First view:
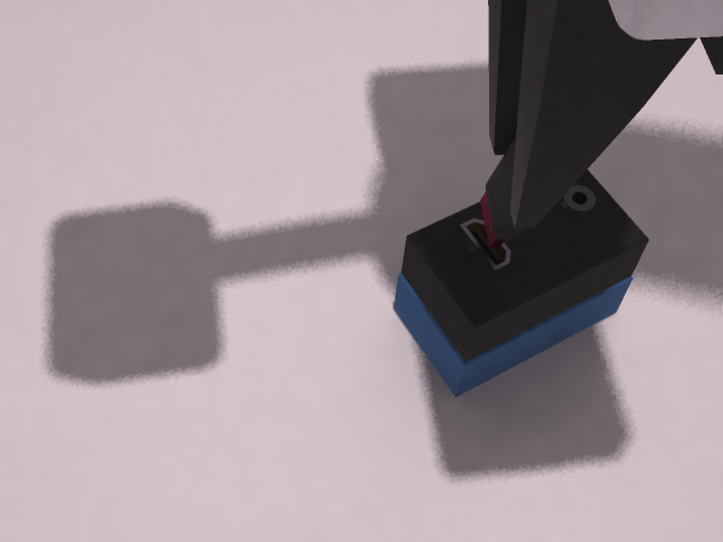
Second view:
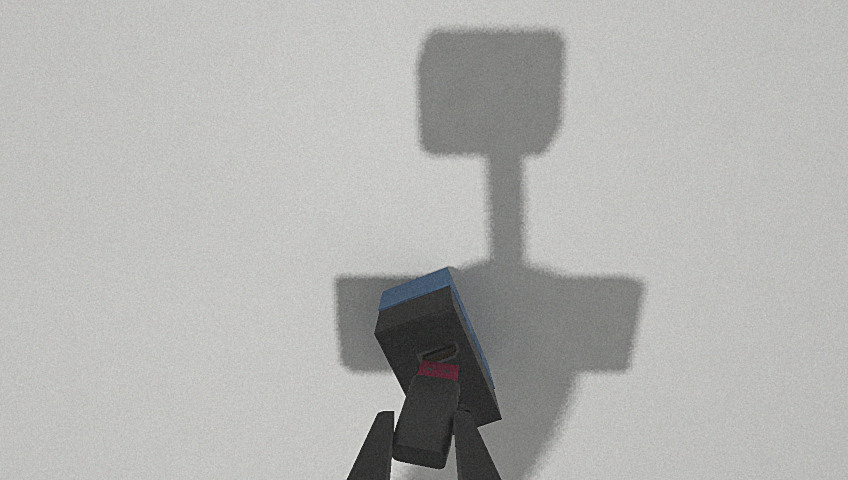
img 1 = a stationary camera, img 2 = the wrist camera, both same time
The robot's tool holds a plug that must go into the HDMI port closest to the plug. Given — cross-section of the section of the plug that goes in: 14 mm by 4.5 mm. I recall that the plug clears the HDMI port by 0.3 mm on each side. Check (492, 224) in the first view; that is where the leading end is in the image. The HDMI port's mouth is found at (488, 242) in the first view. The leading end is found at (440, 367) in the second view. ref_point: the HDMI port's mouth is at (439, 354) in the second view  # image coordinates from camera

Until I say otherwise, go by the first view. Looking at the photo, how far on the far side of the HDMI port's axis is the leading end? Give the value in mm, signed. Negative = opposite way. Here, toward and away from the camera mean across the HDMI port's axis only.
0
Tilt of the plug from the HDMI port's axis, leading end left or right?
Left
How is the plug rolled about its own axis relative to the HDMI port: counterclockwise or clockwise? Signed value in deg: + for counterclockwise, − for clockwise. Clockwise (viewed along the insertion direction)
-22
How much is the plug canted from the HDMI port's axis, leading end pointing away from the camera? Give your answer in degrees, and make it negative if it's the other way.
9
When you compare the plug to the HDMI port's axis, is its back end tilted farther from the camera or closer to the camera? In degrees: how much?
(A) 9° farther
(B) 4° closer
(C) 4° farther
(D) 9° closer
D
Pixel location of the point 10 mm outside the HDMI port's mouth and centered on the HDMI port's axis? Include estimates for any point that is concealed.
(494, 220)
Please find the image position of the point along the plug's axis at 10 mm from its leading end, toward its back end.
(503, 208)
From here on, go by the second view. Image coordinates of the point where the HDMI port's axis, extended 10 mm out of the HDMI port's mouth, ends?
(440, 370)
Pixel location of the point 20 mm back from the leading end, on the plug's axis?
(429, 409)
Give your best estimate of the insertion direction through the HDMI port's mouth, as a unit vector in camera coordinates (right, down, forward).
[0.00, -0.29, 0.96]
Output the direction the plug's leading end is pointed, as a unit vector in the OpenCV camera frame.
[0.21, -0.37, 0.91]
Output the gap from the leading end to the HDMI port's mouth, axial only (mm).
8
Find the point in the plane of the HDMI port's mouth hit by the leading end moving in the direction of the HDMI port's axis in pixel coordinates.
(439, 354)
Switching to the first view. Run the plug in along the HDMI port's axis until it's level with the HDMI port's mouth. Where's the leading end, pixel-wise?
(488, 241)
